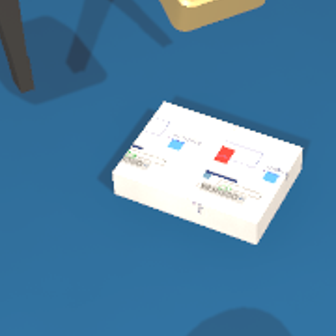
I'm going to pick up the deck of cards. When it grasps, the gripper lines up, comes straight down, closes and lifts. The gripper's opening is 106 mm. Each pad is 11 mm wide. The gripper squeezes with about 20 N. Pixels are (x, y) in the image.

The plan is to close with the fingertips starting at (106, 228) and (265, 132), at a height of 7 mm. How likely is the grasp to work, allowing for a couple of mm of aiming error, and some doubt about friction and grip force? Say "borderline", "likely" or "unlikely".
likely
